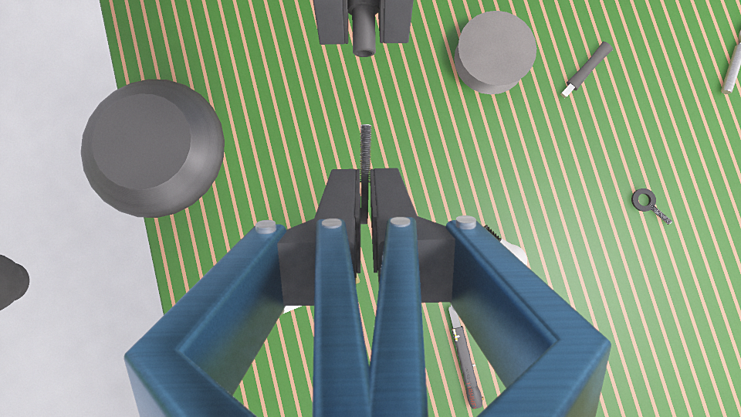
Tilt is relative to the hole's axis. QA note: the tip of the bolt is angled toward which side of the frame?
Right
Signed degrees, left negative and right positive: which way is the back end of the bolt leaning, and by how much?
-2°
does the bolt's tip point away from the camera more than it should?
no
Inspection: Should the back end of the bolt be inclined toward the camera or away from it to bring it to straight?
The back end should be inclined 3° toward the camera.
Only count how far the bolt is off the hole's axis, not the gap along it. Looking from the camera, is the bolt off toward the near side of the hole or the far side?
Far side
